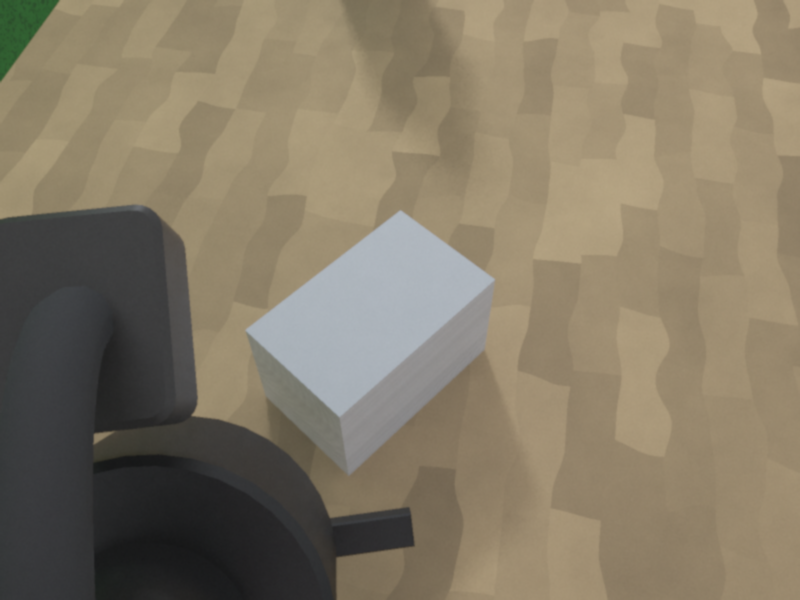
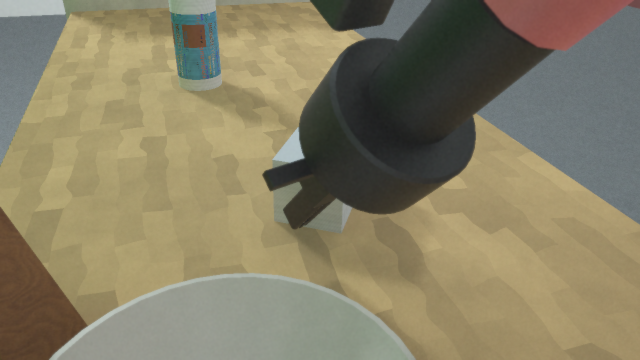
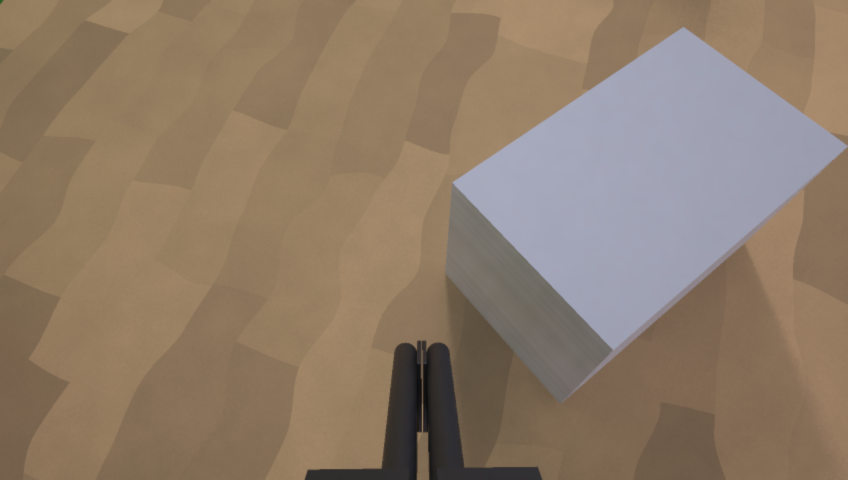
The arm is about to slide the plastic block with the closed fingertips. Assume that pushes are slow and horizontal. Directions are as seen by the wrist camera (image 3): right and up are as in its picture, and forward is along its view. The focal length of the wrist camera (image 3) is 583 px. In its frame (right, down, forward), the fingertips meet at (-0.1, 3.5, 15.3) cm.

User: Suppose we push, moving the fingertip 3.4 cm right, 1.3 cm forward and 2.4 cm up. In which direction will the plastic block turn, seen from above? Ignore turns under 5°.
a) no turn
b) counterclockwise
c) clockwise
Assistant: a

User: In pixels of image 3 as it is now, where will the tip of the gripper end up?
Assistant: (542, 277)

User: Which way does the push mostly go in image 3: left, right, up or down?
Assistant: right

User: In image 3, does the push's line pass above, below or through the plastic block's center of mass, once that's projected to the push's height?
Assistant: Through it

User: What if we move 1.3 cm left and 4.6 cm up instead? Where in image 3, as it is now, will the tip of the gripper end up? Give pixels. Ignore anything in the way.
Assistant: (370, 195)

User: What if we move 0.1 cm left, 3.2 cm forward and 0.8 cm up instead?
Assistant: (420, 323)
